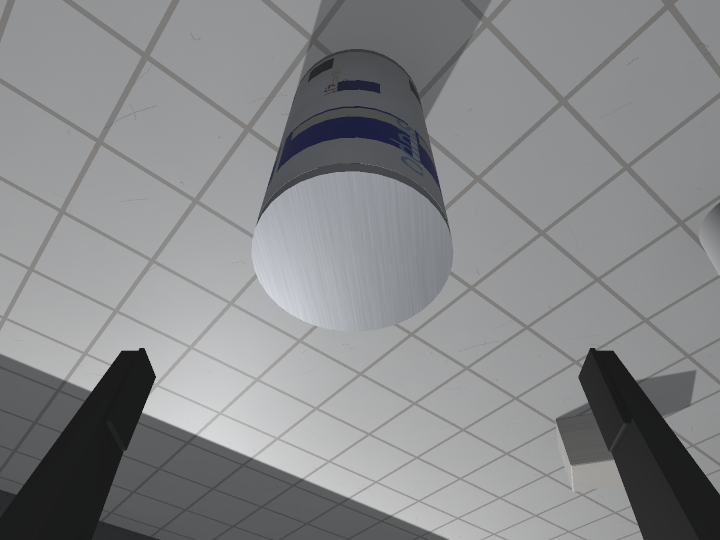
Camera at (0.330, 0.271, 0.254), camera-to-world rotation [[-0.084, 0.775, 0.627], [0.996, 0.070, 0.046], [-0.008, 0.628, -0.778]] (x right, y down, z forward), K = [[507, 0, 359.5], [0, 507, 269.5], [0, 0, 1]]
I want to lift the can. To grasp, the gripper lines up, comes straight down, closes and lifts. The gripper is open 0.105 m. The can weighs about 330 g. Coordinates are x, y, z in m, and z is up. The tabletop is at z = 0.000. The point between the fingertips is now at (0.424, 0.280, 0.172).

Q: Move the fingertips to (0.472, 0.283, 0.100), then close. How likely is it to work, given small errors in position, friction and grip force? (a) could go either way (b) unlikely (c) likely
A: b

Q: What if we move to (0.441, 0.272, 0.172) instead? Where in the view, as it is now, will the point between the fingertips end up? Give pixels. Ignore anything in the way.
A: (329, 401)

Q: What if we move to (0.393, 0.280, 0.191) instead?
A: (382, 326)

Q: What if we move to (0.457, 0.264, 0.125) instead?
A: (312, 320)

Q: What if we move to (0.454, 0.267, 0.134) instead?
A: (319, 333)
